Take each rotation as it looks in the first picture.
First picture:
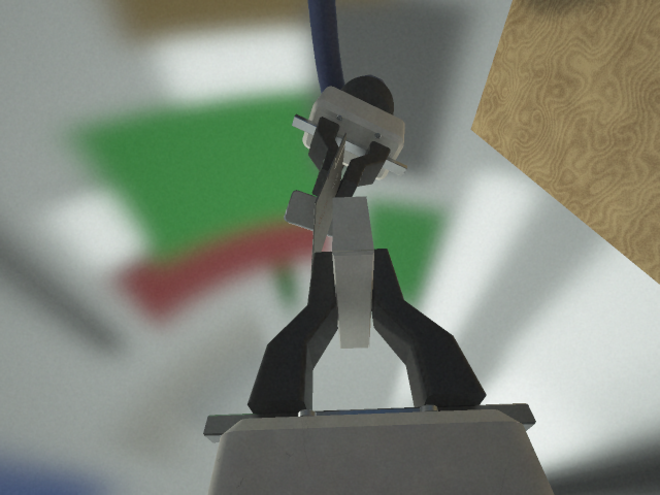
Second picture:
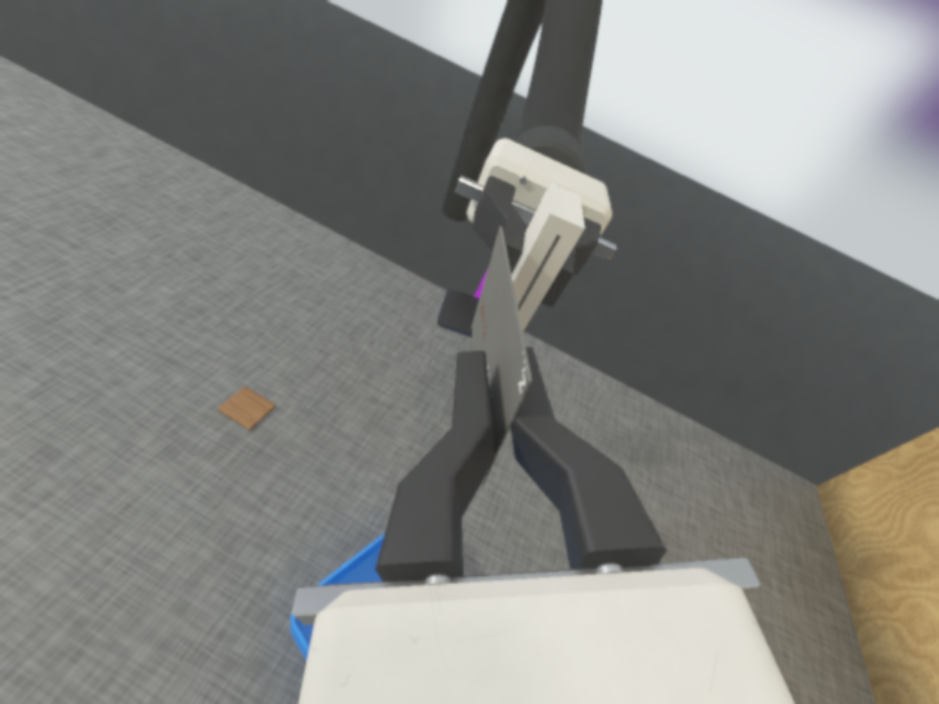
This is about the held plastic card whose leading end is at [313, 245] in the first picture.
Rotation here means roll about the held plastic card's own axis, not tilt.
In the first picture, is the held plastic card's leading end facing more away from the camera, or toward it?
Toward
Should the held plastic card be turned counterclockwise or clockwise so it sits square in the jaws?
Clockwise
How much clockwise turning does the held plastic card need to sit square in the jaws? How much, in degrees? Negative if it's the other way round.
16
